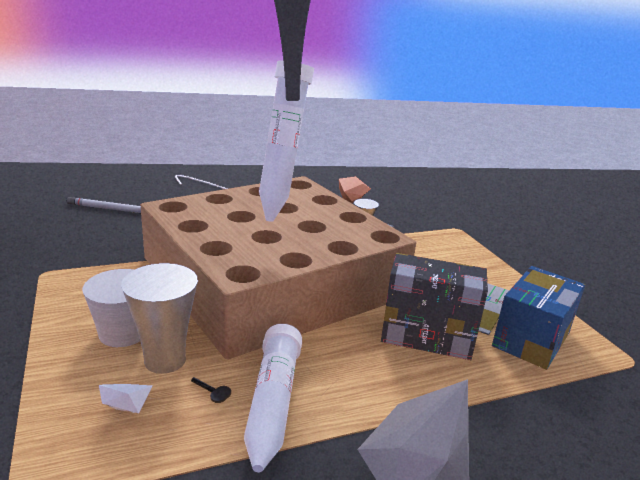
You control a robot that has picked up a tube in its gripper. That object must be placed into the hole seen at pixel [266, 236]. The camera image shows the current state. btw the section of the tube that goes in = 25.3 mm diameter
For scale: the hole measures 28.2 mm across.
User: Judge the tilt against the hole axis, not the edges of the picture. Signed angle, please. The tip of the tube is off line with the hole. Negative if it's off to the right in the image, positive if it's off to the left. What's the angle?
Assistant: 8°

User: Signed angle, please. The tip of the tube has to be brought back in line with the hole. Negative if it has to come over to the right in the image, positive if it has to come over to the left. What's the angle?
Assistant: -8°

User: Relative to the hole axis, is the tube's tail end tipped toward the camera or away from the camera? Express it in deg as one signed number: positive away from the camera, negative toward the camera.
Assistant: 17

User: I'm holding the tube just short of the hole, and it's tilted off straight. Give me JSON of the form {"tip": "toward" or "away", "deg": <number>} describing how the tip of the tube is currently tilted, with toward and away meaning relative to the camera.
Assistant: {"tip": "toward", "deg": 17}

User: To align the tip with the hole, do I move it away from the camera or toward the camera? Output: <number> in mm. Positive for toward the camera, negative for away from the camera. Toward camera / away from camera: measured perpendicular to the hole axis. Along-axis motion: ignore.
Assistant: -30.9

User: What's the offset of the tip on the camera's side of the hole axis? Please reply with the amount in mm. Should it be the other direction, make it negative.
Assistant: 30.9

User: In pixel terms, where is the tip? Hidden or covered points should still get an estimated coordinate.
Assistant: (269,220)

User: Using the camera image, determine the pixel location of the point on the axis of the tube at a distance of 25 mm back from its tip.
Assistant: (274,191)

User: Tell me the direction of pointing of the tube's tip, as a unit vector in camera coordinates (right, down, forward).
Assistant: [-0.18, 0.97, 0.15]

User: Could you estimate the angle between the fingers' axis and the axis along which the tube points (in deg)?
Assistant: 27 deg

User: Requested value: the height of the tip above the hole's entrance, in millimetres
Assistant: 30.3 mm

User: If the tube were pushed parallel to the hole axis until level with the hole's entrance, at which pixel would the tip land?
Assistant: (268,252)

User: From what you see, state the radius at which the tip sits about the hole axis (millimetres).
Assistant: 31.0 mm
